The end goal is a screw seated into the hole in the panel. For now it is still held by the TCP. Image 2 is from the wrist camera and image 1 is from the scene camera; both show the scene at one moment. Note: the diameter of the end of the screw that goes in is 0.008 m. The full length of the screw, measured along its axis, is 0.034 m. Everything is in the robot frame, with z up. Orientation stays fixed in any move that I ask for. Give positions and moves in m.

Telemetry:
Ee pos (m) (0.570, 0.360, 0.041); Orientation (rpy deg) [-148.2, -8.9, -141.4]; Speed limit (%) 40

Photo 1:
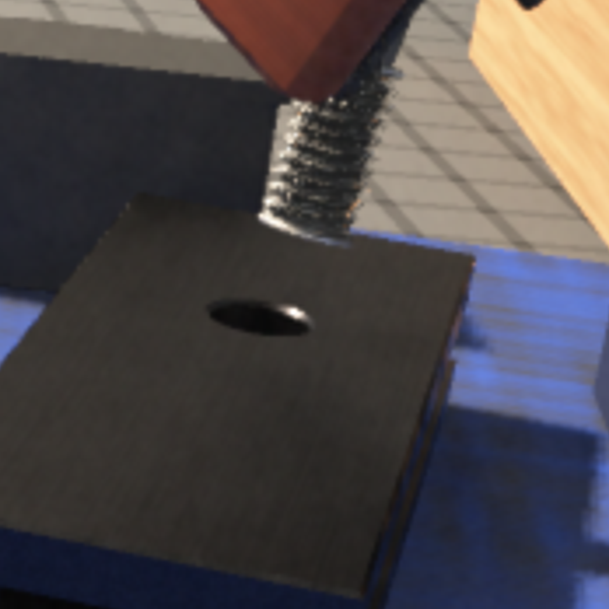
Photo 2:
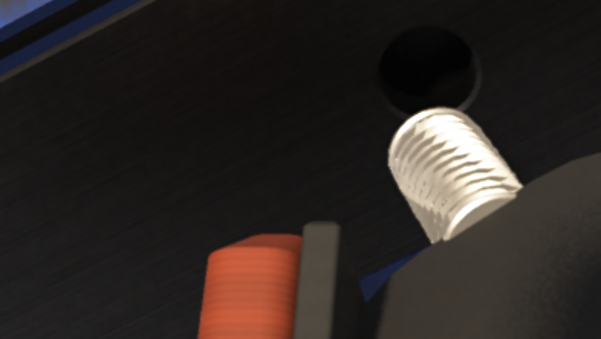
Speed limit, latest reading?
40%
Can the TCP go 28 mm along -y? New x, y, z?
(0.570, 0.332, 0.041)
